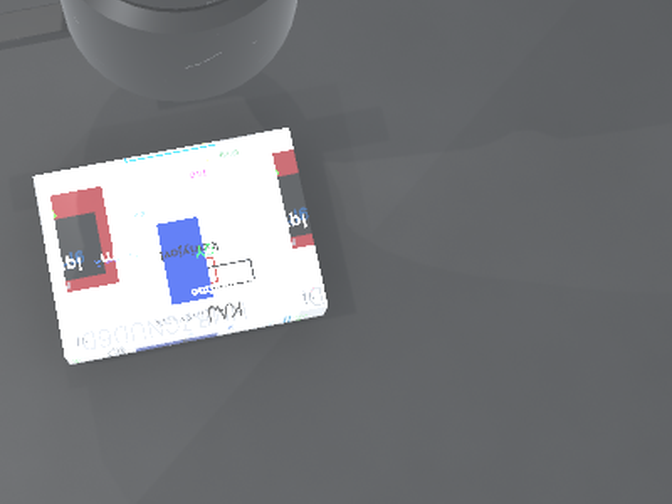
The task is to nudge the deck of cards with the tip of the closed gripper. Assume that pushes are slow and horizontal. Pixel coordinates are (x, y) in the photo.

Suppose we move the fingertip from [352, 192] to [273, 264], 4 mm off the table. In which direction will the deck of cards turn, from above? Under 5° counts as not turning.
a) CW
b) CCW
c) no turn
a
